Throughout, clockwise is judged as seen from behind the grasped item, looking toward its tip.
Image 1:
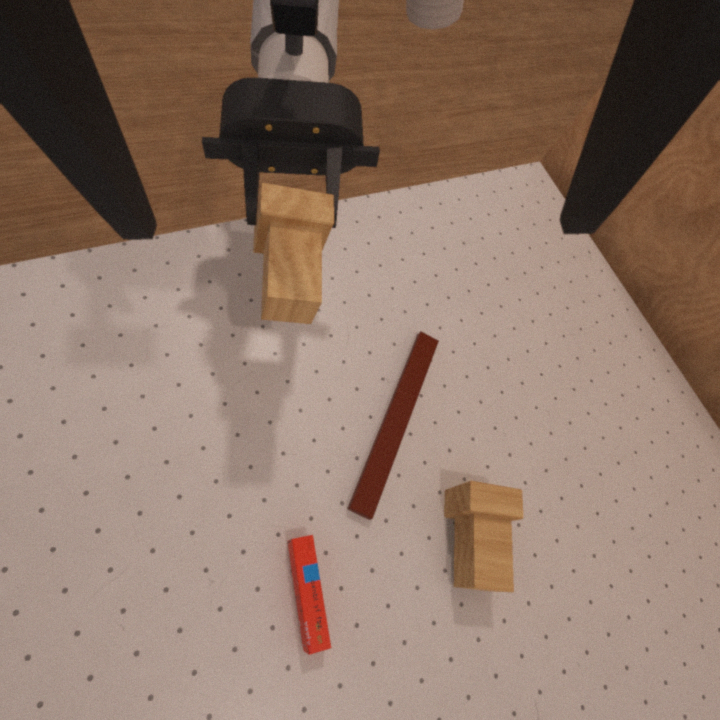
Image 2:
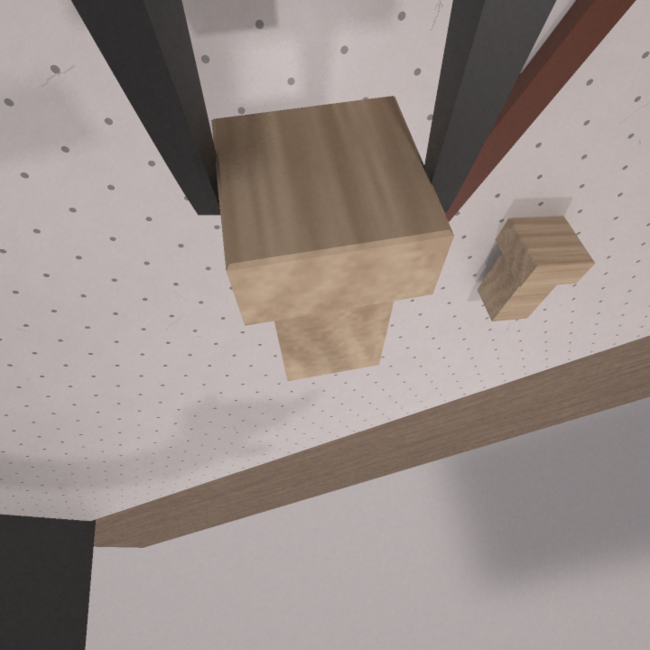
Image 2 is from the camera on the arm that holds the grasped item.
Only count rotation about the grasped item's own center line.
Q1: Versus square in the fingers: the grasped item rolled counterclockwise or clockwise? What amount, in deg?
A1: 10.6° counterclockwise
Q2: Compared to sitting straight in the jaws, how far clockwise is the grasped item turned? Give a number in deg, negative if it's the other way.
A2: -10.6
